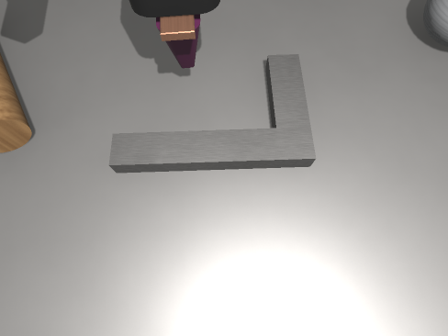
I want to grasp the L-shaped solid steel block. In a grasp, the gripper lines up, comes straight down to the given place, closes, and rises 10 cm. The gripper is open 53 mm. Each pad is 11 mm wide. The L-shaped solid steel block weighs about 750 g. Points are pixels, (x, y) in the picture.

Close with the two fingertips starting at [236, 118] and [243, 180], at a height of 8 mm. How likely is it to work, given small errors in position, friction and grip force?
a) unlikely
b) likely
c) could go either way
b
